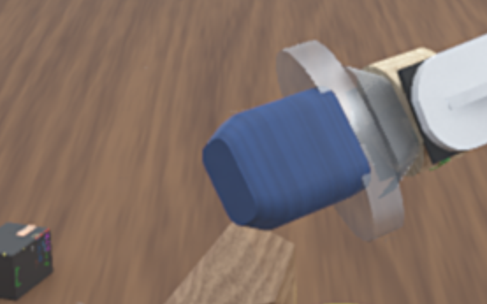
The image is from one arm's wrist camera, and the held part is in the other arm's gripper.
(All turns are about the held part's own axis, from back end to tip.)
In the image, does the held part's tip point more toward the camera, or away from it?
Toward
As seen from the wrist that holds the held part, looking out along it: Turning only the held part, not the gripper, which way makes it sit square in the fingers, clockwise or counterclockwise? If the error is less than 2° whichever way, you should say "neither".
Counterclockwise
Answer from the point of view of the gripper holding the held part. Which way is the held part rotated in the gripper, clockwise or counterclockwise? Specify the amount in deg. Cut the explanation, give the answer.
8° clockwise
